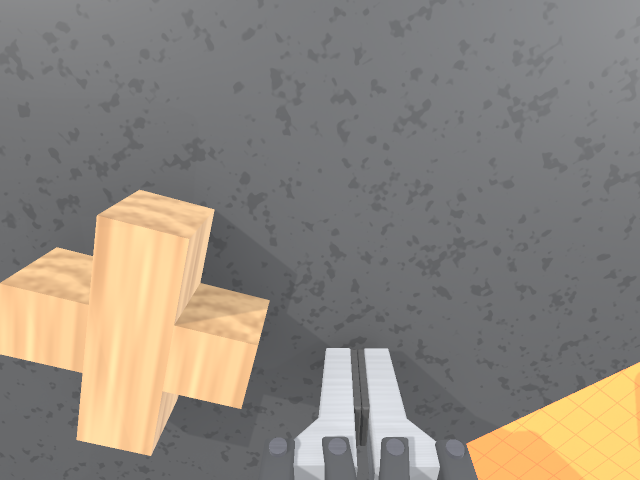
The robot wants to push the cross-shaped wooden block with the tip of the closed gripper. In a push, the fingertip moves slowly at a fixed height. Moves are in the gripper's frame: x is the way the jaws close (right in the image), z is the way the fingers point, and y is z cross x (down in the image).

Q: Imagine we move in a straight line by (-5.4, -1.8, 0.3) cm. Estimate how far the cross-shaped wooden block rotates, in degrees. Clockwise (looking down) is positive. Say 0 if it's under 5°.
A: 0

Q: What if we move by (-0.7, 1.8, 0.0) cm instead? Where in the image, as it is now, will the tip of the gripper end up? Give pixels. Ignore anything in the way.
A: (334, 403)
